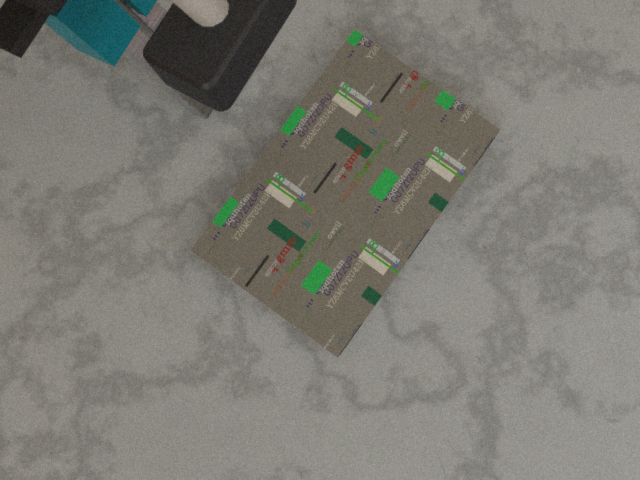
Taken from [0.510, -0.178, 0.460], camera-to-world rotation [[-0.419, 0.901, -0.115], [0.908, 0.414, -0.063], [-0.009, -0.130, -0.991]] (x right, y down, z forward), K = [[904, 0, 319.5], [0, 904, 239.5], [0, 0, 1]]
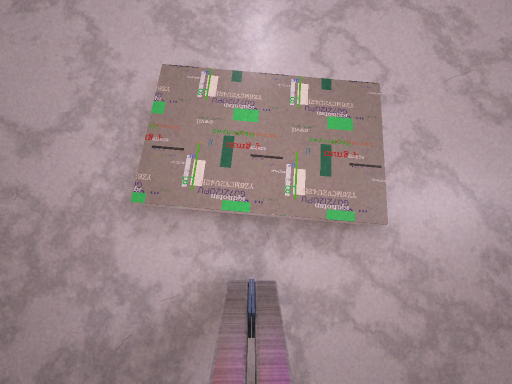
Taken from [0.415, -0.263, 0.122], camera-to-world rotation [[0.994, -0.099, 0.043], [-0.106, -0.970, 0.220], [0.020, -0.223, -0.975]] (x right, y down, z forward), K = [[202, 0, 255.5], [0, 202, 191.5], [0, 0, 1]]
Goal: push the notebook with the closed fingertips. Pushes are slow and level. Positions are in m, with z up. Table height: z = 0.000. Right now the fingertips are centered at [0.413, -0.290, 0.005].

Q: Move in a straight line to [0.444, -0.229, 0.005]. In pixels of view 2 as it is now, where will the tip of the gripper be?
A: [292, 176]

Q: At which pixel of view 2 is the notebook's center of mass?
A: [265, 142]

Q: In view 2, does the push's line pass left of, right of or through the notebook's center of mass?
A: Right of it

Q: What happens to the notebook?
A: It slides, and turns counterclockwise by about 15° (seen from above).
